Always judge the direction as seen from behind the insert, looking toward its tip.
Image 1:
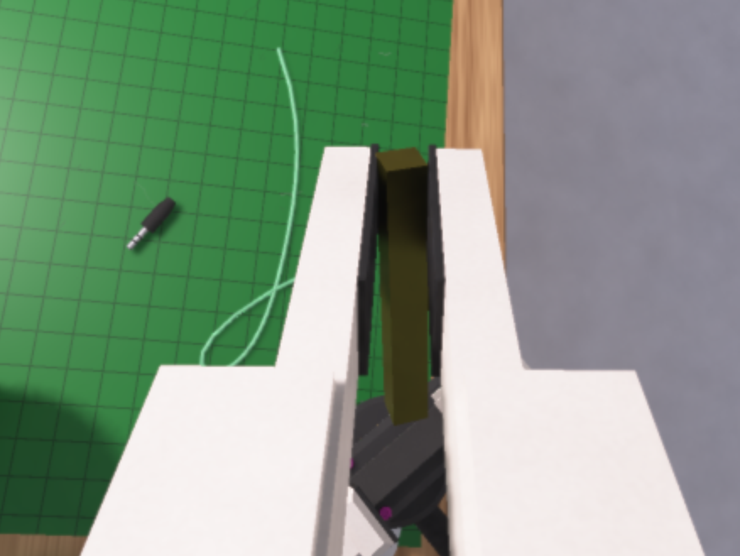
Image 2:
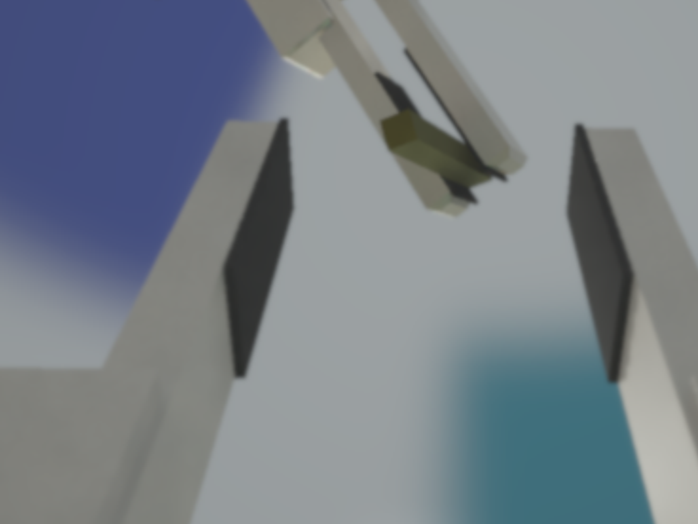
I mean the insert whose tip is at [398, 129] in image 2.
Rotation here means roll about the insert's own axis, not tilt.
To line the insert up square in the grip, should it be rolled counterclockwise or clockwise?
clockwise
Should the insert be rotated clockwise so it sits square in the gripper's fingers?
yes
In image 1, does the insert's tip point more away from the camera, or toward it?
away
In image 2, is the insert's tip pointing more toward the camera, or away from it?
toward
